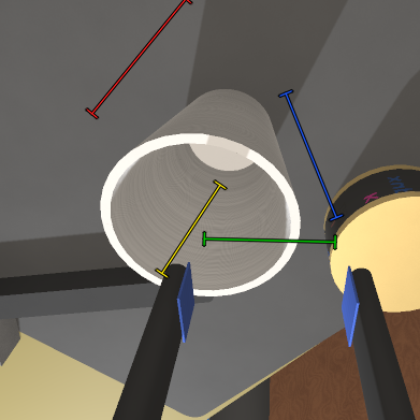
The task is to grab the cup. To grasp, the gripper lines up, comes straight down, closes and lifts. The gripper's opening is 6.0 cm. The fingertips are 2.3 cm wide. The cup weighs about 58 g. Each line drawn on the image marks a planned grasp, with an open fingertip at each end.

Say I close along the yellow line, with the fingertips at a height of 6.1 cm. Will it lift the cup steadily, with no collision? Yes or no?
Yes
